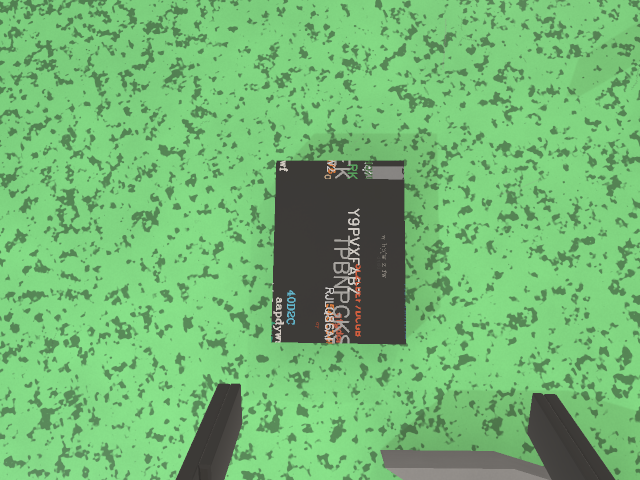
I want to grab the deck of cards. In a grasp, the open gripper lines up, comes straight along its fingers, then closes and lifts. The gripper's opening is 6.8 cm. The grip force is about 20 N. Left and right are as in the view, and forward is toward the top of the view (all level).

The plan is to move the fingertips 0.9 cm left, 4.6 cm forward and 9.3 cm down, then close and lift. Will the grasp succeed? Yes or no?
No
